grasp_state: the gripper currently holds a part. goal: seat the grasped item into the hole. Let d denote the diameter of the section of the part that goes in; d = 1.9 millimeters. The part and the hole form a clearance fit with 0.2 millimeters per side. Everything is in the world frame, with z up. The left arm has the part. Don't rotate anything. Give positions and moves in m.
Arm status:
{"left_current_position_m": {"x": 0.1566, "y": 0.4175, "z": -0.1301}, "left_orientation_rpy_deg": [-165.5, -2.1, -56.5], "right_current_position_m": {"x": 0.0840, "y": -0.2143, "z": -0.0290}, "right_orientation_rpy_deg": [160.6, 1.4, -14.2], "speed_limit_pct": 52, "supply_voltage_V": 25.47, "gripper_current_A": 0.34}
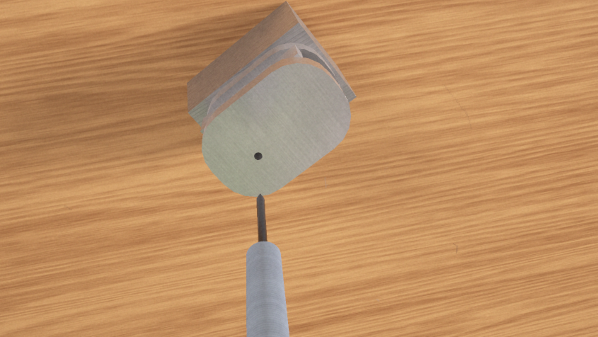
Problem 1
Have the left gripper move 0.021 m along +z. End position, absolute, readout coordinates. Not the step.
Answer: {"x": 0.1566, "y": 0.4175, "z": -0.1091}
